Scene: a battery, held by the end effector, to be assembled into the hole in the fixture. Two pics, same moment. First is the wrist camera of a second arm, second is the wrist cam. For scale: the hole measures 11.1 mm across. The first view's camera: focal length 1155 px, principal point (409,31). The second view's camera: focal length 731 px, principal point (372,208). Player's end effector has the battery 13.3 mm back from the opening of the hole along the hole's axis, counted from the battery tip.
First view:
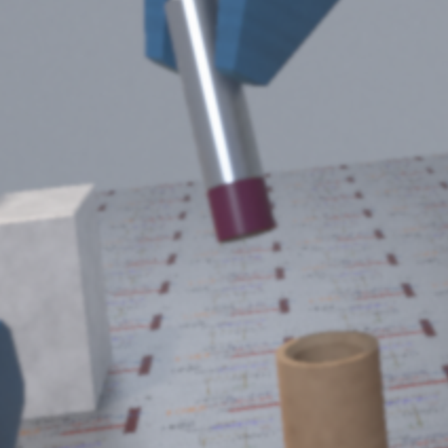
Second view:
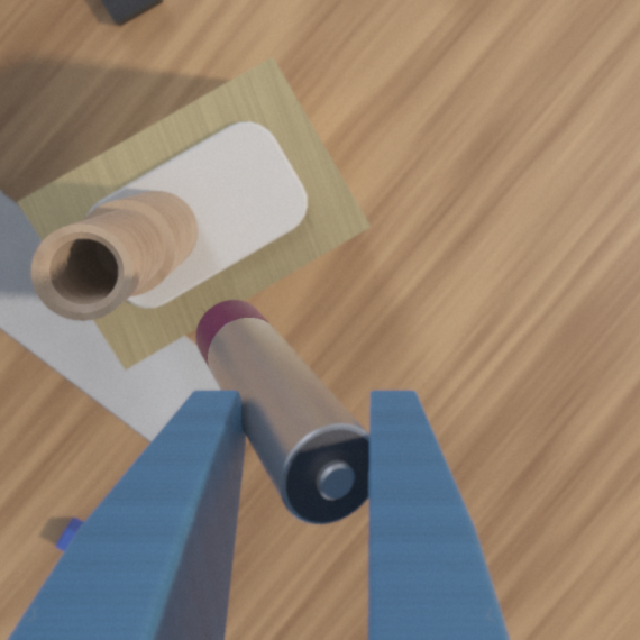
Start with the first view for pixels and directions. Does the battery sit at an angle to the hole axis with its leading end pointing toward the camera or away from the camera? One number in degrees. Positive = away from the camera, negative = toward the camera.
-17

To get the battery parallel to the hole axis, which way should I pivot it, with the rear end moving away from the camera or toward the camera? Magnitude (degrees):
Toward, 17°

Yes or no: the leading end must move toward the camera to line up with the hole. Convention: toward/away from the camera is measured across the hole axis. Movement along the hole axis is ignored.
Yes

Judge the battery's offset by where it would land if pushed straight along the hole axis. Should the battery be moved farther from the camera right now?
No

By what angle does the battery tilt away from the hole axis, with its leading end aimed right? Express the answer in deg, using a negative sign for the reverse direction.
8

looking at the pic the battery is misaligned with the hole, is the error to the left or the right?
to the left

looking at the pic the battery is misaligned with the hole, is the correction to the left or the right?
to the right

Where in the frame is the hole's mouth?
(327,347)

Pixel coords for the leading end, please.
(247,236)

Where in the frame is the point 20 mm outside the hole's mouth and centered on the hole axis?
(315,220)

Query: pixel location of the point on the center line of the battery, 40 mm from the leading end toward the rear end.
(197,19)

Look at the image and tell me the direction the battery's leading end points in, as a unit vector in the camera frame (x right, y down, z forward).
[0.25, 0.94, -0.21]

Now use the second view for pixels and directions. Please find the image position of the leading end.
(230,332)

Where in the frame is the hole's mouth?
(82,272)

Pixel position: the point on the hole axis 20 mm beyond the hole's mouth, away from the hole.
(39,296)

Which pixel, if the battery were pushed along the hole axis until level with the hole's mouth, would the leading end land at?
(237,313)

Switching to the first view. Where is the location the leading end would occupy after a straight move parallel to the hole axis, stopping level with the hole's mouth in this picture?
(254,311)
